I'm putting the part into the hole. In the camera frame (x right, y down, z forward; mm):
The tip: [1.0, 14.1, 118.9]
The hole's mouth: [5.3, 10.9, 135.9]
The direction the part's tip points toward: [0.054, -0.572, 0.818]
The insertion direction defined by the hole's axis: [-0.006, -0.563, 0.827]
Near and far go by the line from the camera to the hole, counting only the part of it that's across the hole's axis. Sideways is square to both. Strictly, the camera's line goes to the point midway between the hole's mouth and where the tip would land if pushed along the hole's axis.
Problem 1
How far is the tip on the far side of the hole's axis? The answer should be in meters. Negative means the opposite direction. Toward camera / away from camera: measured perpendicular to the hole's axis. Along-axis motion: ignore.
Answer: -0.007

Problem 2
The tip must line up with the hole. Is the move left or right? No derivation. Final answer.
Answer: Right

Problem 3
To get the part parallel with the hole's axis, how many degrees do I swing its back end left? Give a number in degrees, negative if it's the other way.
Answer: -3

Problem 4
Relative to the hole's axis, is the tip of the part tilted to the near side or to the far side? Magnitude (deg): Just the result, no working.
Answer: Near side, 1°
